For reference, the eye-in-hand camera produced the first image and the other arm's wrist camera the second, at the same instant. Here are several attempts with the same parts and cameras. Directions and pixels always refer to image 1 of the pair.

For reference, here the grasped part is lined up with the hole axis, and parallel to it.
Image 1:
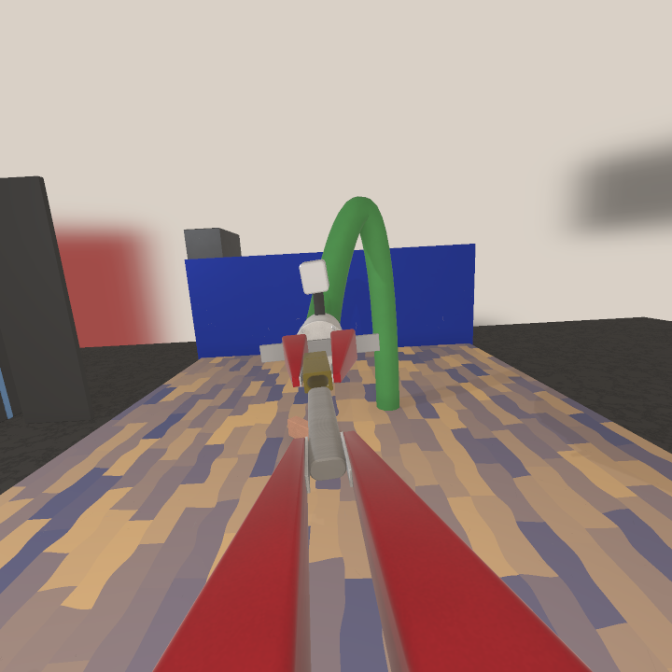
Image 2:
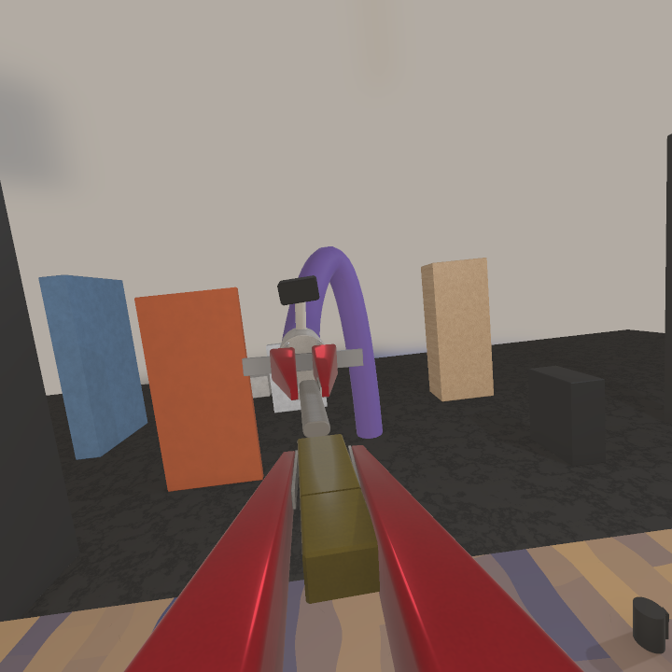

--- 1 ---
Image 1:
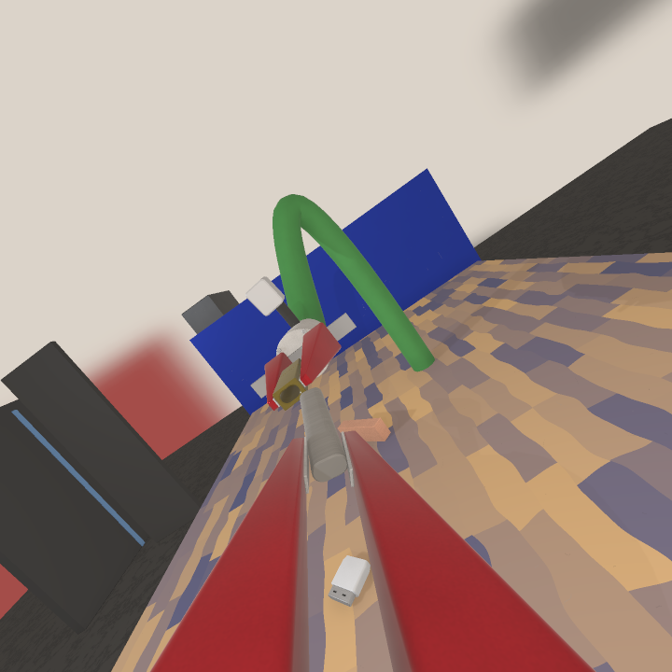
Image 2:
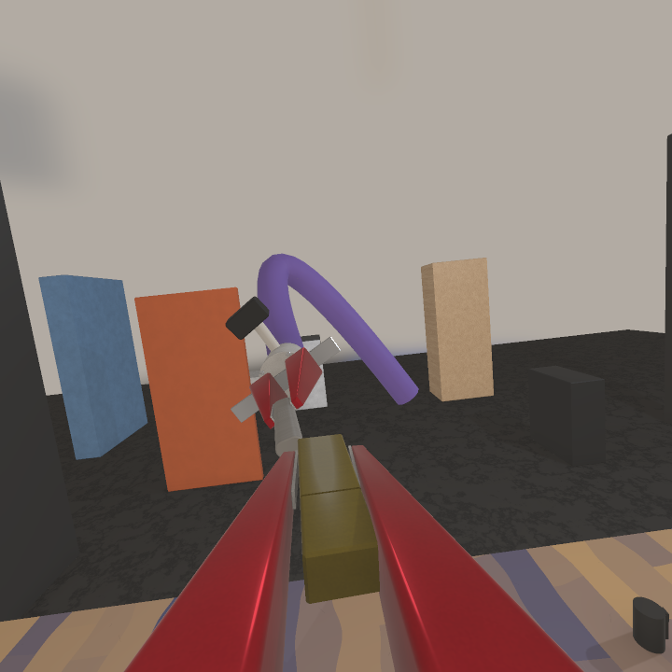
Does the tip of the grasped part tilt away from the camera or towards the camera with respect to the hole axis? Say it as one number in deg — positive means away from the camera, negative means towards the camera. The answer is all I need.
0
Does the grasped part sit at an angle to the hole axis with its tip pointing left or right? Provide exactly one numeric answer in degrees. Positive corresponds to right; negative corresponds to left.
-6
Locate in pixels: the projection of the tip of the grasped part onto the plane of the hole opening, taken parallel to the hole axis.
[311, 387]
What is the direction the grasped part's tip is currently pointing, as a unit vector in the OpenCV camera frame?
[-0.16, -0.15, 0.98]

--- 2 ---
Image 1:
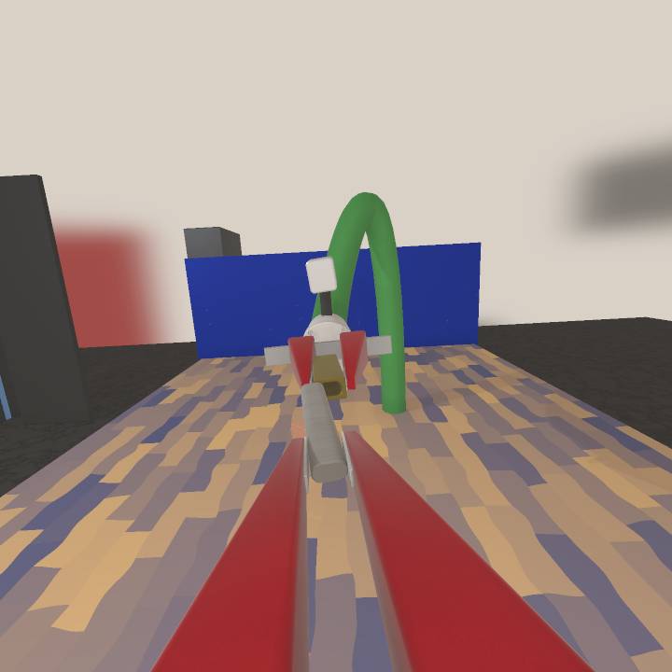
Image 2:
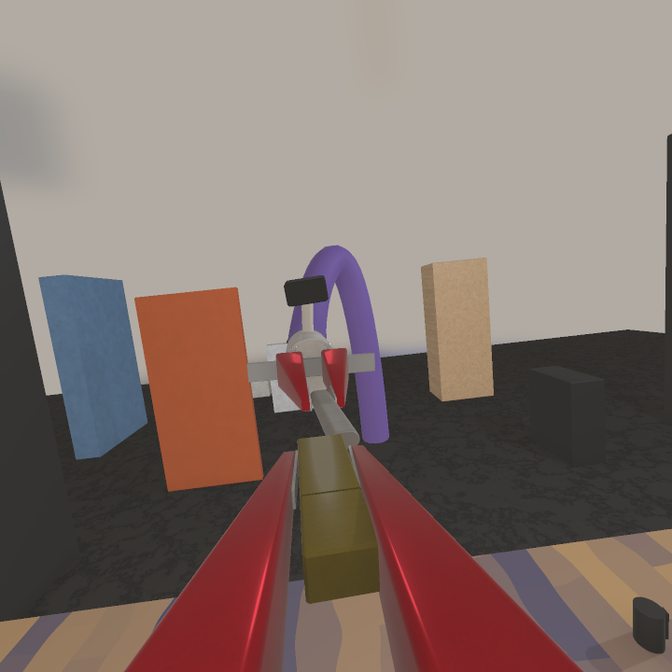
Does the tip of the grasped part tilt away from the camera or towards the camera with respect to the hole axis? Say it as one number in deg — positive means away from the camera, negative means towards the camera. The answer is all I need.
-3
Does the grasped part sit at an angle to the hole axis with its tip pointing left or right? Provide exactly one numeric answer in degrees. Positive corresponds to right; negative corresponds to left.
-3
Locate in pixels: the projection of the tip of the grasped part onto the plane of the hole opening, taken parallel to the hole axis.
[312, 388]
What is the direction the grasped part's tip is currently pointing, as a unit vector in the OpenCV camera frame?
[-0.15, -0.22, 0.96]
